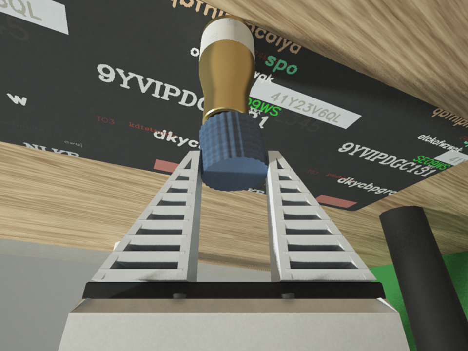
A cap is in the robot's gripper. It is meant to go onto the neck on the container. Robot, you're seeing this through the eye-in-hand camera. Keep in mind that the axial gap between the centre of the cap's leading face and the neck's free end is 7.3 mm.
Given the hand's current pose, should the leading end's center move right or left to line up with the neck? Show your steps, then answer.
Leading end at (230, 133), neck at (225, 124)
Gap along the axis ≈ 7.3 mm
Pushed straight on, it lands at (230, 122)
Its miss has a component of 4.3 px right
Scale that way ≈ 1.86 px/mm
Offset = 4.3 / 1.86 = 2.3 mm
So: left

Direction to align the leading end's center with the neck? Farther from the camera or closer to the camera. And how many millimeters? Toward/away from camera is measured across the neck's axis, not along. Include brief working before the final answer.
Leading end at (230, 133), neck at (225, 124)
Gap along the axis ≈ 7.3 mm
Pushed straight on, it lands at (230, 122)
Its miss has a component of 2.3 px closer to the camera
Scale that way ≈ 1.27 px/mm
Offset = 2.3 / 1.27 = 1.8 mm
So: farther, 1.8 mm

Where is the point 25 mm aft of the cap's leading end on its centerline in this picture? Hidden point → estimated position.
(235, 174)

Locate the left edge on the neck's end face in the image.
(203, 124)

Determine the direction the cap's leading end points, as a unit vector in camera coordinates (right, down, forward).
[-0.10, -0.86, 0.50]

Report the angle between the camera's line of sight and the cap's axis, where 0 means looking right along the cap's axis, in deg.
51°
